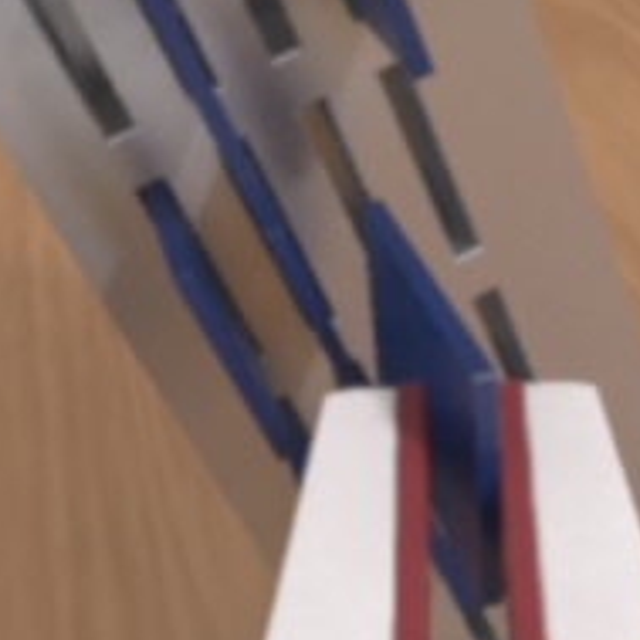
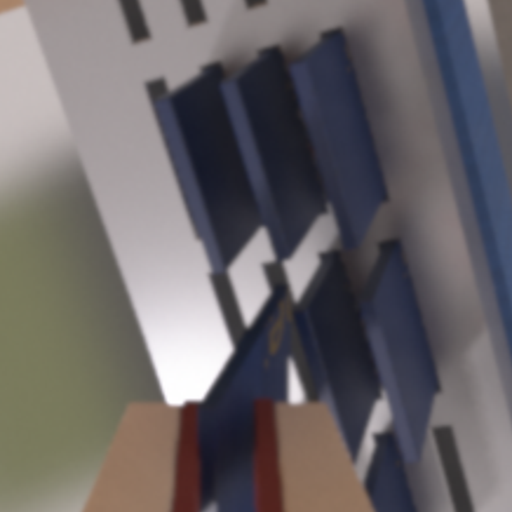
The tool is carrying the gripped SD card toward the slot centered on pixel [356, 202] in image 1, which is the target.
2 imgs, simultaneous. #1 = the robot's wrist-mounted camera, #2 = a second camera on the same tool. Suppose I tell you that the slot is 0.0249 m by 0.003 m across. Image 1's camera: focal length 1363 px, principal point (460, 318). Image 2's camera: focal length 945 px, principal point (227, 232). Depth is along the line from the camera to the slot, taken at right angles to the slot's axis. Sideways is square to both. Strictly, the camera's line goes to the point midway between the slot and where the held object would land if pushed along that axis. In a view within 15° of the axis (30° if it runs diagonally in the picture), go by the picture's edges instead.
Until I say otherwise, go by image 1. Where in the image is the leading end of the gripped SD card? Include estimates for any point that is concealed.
(379, 306)
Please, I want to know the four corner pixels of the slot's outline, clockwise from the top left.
(297, 112), (324, 99), (408, 284), (384, 296)
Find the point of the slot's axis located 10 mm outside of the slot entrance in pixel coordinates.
(382, 244)
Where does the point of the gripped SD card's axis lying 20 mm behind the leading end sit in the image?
(443, 417)
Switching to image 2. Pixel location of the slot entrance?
(295, 336)
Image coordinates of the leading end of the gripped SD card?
(283, 362)
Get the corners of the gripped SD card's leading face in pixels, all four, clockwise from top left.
(276, 282), (291, 284), (289, 437), (275, 435)
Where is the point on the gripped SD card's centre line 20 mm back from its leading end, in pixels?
(240, 442)
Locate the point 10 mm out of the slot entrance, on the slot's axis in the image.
(278, 367)
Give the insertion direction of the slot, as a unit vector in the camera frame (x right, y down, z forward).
[0.31, -0.35, 0.88]
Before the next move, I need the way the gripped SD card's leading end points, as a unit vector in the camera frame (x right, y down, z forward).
[0.31, -0.35, 0.88]
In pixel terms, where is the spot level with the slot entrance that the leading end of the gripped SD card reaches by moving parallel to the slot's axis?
(309, 314)
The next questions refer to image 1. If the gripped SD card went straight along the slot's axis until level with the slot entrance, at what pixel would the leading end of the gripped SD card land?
(340, 238)
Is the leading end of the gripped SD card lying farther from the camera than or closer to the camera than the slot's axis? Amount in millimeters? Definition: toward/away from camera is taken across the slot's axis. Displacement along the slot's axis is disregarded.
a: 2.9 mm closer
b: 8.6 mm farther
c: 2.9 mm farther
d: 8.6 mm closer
c
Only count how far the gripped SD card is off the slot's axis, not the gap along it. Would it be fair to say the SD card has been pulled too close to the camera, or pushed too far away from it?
pushed
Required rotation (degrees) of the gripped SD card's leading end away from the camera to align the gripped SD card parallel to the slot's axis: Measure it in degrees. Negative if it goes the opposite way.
0.0
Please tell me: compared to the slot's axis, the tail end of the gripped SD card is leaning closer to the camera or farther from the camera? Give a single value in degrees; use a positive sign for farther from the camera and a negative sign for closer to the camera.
0.0
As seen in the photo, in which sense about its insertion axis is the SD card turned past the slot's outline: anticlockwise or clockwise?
clockwise
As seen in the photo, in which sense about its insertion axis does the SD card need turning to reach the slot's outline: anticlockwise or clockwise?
anticlockwise
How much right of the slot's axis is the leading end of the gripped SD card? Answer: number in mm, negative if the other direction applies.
-3.5
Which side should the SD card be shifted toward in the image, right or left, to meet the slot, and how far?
Right, 3.5 mm
